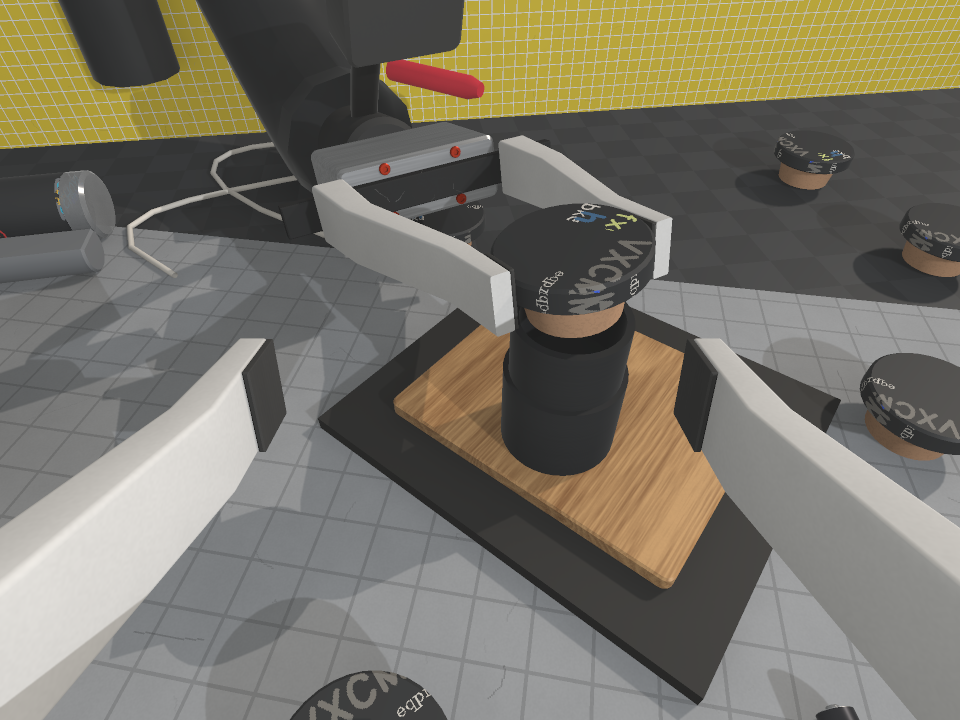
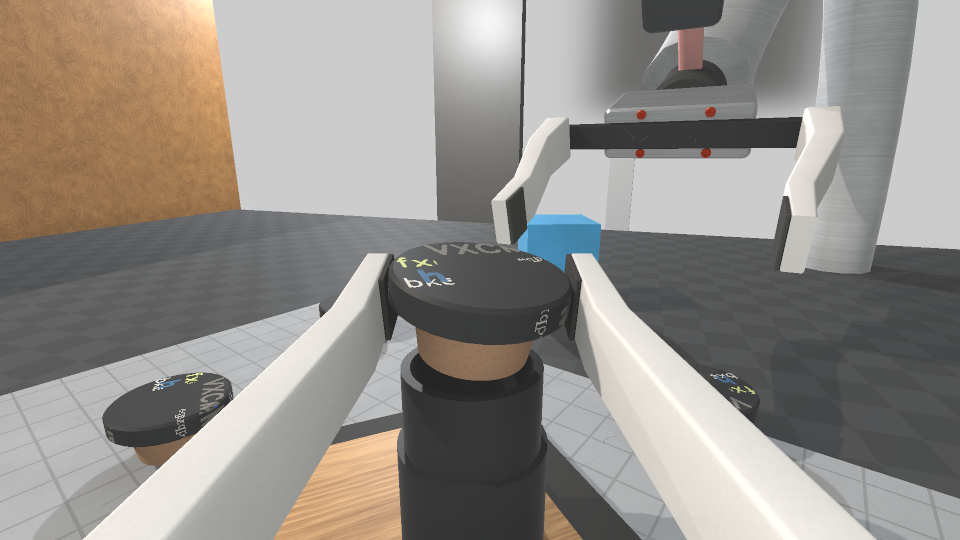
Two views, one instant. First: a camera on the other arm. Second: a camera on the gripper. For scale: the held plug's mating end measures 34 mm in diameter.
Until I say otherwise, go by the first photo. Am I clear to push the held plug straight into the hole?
Not yet. Swing the held plug's upper end 8 deg to the right, pivoting on its bottom. Then guide it straight in.

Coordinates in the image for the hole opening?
(572, 316)

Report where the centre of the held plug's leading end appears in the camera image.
(573, 306)

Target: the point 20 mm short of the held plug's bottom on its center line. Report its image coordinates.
(571, 252)

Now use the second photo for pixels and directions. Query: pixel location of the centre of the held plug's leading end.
(472, 348)

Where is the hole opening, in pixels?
(472, 363)

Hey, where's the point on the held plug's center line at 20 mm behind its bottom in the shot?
(480, 282)

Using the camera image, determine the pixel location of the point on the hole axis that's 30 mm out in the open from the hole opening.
(471, 259)

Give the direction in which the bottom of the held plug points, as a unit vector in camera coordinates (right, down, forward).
[-0.10, 0.93, 0.36]

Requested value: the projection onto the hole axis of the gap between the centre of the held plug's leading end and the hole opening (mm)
4 mm

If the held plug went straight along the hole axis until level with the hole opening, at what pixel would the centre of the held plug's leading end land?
(472, 362)

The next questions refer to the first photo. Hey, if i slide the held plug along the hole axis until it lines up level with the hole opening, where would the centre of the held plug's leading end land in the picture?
(572, 317)

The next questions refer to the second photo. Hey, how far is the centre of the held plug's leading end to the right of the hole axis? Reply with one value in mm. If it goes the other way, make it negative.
0

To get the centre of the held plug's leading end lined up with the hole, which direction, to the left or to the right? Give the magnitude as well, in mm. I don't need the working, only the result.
0 mm

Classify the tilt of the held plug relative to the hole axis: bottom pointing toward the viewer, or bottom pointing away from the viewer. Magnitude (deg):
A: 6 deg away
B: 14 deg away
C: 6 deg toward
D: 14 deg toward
A

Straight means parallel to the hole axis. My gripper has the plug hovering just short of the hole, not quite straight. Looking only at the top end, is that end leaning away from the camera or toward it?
Toward the camera.
